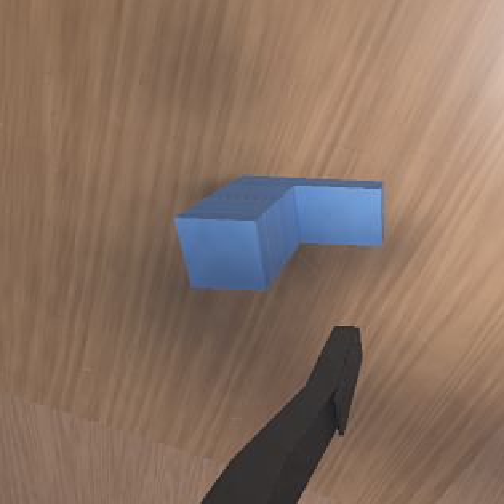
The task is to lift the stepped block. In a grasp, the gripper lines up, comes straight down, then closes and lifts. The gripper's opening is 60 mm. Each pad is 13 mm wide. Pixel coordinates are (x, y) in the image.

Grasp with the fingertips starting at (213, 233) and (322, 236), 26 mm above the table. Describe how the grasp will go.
It's held firmly, and lifts cleanly.
